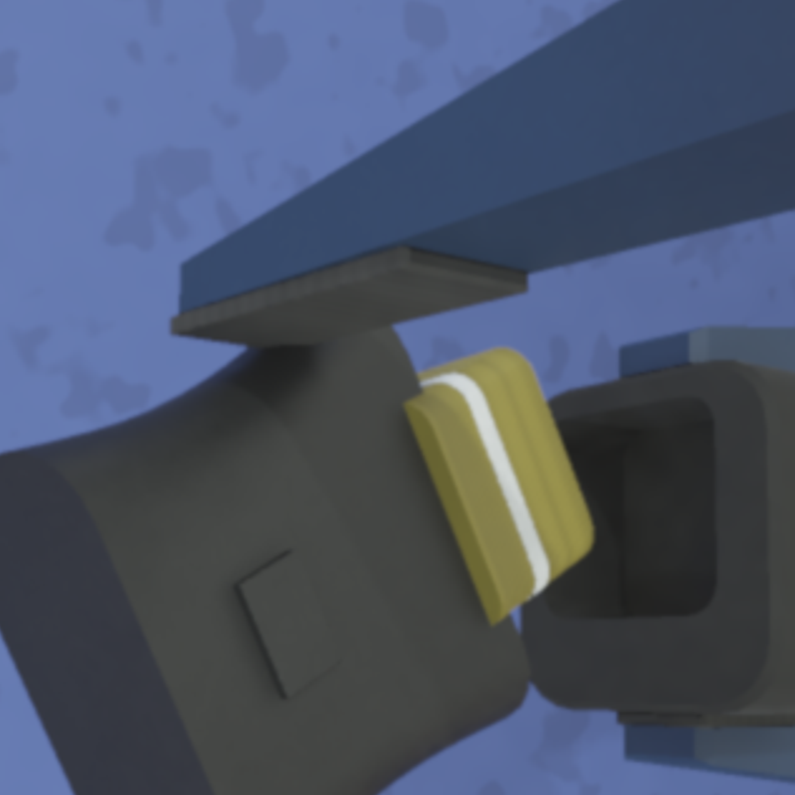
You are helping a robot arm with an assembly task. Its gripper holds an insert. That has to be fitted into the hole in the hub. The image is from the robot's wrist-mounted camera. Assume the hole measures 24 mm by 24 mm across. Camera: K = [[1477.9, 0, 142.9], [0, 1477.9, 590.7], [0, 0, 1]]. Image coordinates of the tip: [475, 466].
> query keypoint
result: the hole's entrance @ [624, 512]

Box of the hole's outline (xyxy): [542, 390, 717, 621]
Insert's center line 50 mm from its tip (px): [144, 681]
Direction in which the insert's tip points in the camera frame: [0.69, -0.41, 0.60]
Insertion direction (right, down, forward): [0.84, 0.04, 0.54]
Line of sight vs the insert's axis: 40°
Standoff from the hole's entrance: 24.9 mm
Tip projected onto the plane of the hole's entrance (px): [635, 484]
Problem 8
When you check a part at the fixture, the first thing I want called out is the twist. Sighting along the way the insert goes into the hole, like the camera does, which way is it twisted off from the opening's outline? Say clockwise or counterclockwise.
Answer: counterclockwise
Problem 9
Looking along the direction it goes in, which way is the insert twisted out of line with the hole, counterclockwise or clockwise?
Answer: It's twisted 4° counterclockwise out of line.
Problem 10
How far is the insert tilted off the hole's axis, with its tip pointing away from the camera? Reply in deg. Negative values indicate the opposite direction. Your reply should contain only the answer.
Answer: 13
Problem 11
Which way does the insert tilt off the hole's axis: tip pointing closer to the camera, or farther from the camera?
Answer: Farther
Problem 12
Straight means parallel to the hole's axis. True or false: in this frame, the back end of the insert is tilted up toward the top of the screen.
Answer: False
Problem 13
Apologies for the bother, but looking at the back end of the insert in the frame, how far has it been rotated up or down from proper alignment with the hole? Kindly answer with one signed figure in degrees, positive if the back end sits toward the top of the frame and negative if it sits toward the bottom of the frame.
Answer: -25°
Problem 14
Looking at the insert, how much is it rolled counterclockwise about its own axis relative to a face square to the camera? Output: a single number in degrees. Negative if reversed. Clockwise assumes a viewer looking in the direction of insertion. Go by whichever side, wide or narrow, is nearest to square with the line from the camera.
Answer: -15
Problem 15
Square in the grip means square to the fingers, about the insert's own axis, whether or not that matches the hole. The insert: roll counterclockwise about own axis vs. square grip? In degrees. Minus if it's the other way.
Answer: 8
